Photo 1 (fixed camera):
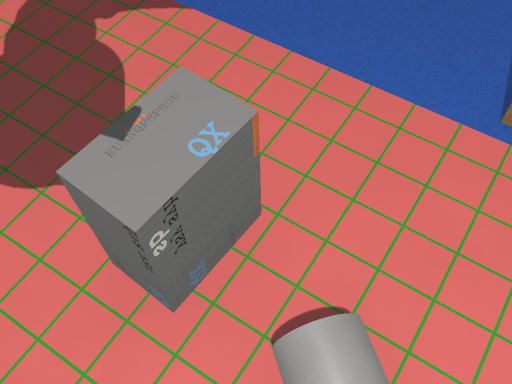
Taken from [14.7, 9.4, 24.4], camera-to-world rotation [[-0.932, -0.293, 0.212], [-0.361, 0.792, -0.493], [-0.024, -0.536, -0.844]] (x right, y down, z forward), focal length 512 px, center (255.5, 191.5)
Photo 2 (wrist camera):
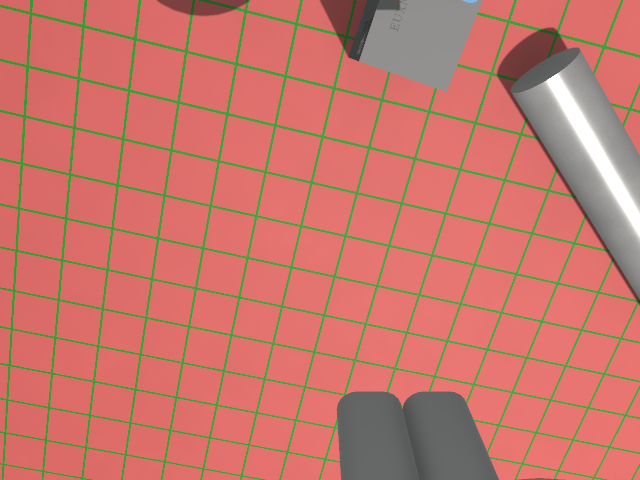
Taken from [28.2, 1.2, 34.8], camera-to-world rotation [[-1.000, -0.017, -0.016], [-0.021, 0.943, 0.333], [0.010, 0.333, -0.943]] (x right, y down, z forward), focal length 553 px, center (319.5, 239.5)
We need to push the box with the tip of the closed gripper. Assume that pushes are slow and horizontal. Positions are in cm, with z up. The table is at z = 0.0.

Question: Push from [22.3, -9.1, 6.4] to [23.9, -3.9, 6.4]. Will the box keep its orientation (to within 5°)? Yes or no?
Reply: No
